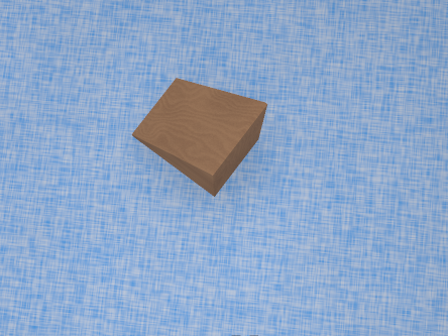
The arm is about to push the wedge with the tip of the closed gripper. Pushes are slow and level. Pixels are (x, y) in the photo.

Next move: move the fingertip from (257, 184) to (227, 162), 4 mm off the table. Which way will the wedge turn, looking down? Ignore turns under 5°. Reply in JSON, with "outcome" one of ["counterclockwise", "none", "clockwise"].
{"outcome": "none"}
